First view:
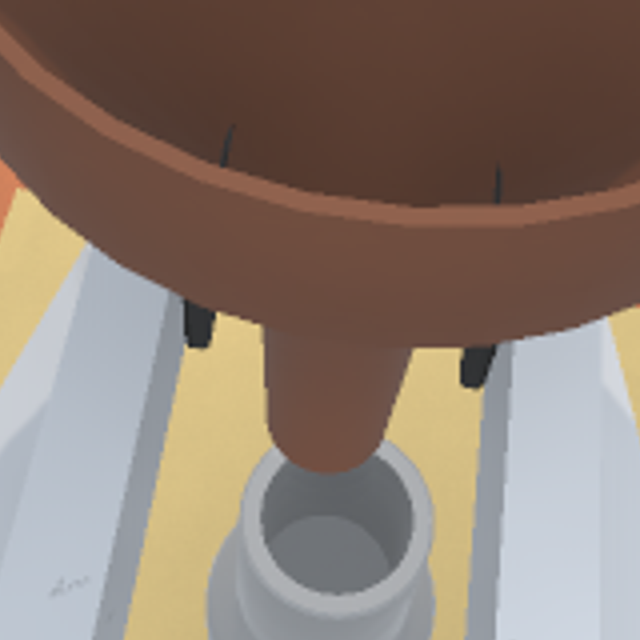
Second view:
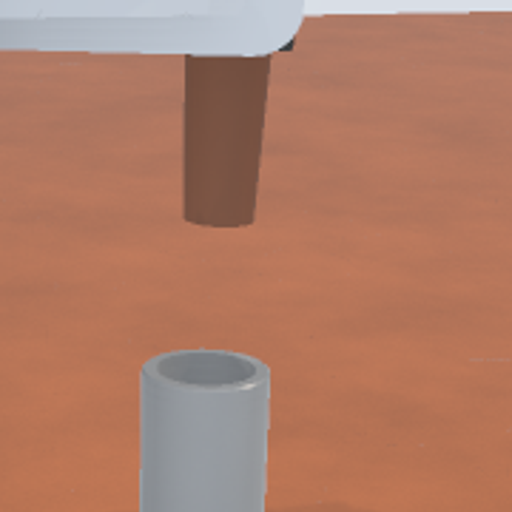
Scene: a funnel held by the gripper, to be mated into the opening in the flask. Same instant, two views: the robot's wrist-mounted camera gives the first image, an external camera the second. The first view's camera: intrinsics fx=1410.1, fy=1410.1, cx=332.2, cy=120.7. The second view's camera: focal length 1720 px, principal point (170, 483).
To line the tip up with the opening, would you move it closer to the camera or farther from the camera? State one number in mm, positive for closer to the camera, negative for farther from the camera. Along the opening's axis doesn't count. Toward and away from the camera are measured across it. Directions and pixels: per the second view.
2.7

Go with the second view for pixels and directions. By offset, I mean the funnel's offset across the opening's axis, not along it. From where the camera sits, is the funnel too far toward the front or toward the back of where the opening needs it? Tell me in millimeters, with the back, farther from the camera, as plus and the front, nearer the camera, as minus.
+2.7 mm
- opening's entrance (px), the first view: (337, 516)
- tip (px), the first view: (327, 415)
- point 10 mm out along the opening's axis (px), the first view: (343, 483)
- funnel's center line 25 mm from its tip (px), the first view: (346, 277)
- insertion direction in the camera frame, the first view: [-0.06, 0.54, 0.84]
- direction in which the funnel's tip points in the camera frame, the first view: [-0.06, 0.57, 0.82]
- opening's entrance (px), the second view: (206, 368)
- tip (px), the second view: (218, 218)
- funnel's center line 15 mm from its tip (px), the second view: (224, 116)
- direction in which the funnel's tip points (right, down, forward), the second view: [-0.05, 0.92, 0.38]
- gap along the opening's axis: 22.3 mm
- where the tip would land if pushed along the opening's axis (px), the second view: (214, 363)
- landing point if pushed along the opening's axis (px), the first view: (314, 498)
